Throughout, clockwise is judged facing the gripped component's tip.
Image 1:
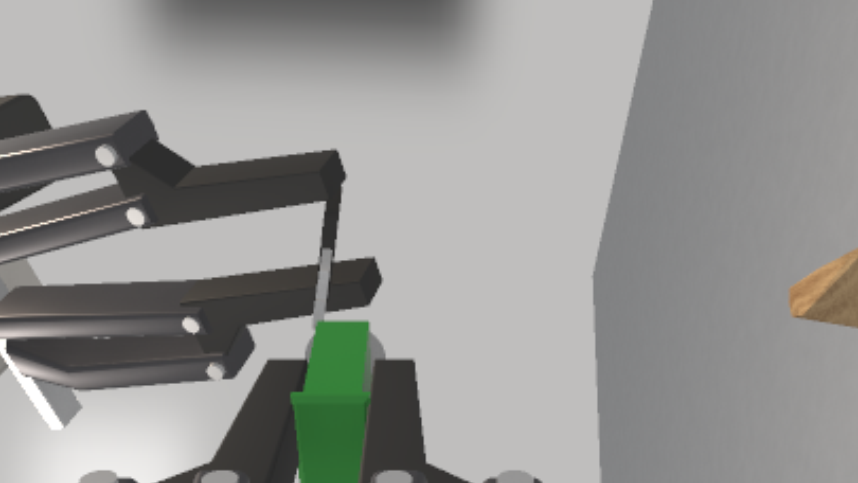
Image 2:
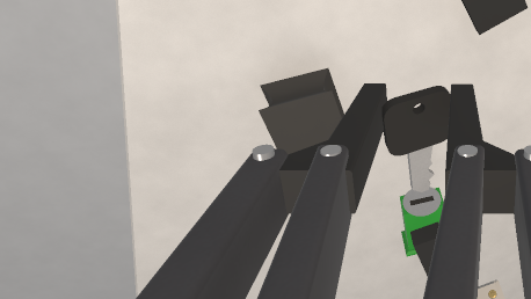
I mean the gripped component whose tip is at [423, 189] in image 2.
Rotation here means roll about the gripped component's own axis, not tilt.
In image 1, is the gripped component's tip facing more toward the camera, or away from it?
Toward
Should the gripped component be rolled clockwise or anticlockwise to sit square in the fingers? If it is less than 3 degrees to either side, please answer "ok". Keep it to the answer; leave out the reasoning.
Anticlockwise
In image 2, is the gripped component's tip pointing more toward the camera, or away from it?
Away
